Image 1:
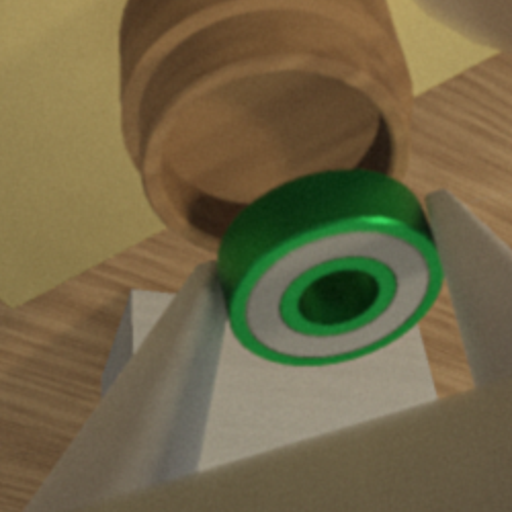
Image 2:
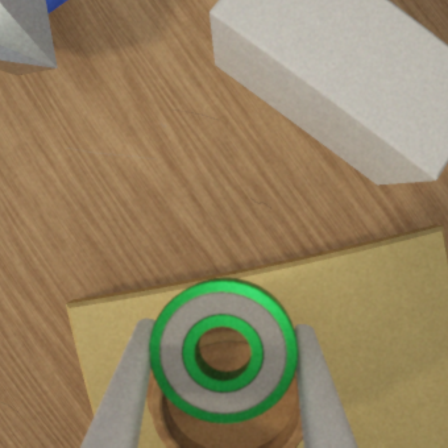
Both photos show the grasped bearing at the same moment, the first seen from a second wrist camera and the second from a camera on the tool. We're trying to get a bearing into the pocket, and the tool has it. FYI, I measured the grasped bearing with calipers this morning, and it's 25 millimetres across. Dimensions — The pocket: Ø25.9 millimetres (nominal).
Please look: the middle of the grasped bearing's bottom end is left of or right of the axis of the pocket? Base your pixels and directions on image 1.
right
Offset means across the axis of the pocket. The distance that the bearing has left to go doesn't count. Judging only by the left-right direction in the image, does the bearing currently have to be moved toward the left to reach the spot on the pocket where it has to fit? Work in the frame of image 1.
Yes
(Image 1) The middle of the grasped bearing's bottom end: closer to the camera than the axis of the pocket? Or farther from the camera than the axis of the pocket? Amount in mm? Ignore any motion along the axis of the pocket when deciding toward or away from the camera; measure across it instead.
farther, 12.3 mm
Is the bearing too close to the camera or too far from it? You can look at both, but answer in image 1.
Too far
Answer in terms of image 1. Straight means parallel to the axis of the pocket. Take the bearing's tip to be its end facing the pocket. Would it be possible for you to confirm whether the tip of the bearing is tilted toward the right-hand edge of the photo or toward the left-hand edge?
It is tilted toward the left-hand edge.
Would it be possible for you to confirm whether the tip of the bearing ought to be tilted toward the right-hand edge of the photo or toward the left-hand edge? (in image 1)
It ought to be tilted toward the right-hand edge.
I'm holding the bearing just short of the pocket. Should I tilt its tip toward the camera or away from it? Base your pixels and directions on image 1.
Away from the camera.
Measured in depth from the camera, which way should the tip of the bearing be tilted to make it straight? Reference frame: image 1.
Away from the camera
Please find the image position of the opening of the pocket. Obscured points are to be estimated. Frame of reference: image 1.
[278, 166]
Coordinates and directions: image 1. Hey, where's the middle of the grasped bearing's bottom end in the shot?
[322, 246]
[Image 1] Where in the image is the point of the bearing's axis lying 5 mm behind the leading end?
[333, 279]
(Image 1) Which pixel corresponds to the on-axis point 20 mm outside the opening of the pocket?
[301, 300]
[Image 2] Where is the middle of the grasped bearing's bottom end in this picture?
[226, 345]
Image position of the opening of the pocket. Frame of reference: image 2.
[231, 408]
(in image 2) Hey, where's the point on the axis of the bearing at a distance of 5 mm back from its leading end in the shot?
[223, 350]
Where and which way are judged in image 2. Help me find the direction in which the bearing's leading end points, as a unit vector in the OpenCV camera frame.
[0.05, 0.19, 0.98]
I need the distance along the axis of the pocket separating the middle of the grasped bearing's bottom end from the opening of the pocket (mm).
1.5 mm
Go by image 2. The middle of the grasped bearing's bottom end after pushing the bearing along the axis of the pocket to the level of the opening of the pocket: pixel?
[226, 343]
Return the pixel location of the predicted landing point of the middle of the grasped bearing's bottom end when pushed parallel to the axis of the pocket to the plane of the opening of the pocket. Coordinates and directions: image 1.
[321, 237]
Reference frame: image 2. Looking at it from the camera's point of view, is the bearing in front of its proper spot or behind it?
front
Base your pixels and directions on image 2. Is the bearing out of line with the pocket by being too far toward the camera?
Yes
